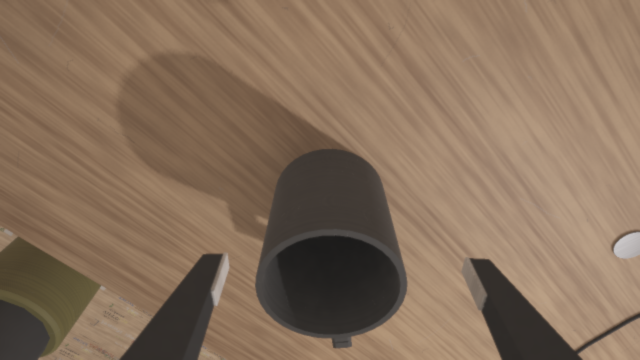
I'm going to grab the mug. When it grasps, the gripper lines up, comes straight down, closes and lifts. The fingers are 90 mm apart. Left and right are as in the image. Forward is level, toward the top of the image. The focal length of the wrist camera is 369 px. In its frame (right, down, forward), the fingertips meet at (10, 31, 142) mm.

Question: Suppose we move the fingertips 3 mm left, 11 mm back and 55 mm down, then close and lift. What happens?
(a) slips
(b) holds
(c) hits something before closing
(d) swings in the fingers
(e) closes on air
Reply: a

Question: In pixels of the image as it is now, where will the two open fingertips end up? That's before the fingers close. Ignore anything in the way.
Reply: (248, 203) and (418, 206)
